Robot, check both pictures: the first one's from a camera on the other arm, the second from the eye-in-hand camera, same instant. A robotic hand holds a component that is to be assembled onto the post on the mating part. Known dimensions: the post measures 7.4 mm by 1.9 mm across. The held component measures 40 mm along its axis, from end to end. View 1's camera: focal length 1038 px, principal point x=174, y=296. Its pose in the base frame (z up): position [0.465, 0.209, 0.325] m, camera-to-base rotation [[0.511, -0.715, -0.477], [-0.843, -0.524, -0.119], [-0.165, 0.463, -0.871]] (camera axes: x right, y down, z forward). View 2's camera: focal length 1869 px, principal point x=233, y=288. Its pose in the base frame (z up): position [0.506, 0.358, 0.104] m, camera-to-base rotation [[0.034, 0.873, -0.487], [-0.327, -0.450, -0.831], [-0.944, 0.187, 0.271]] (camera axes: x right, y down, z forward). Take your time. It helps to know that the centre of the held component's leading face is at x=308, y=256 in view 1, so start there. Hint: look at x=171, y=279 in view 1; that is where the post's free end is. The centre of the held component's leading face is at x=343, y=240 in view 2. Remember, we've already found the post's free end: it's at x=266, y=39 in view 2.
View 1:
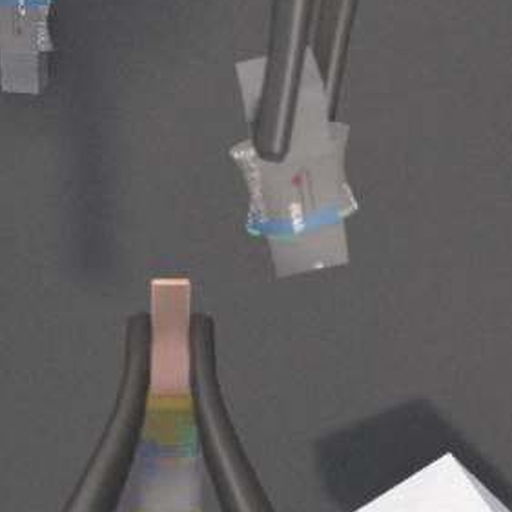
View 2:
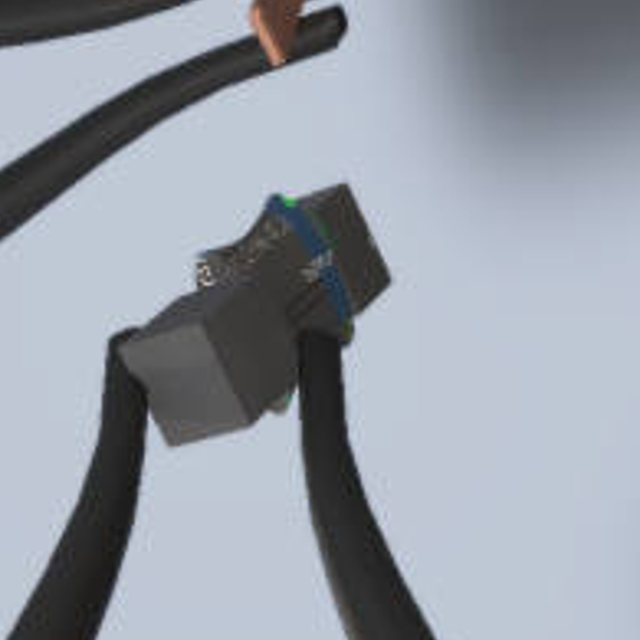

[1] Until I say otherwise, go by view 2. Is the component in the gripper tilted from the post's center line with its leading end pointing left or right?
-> right

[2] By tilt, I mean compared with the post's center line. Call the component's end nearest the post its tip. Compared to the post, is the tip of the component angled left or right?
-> Right.

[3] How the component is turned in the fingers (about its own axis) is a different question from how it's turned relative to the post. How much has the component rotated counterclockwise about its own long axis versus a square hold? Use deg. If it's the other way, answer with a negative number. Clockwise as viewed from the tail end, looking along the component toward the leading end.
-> 29

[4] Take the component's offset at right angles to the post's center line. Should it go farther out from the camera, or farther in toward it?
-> Farther in toward the camera, 20.2 mm.

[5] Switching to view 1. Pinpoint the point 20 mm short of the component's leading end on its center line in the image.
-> x=294, y=171

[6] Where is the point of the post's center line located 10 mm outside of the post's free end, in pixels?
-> x=171, y=231

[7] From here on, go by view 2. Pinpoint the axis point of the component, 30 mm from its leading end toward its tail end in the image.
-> x=227, y=346

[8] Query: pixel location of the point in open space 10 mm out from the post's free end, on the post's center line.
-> x=253, y=76

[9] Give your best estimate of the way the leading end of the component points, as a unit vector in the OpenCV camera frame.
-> [0.46, -0.40, 0.79]

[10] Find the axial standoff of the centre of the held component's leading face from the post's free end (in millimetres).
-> 5.7 mm

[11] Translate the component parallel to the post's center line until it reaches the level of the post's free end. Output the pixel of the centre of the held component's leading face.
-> x=349, y=216

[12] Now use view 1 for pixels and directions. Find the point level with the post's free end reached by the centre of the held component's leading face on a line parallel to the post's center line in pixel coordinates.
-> x=306, y=283
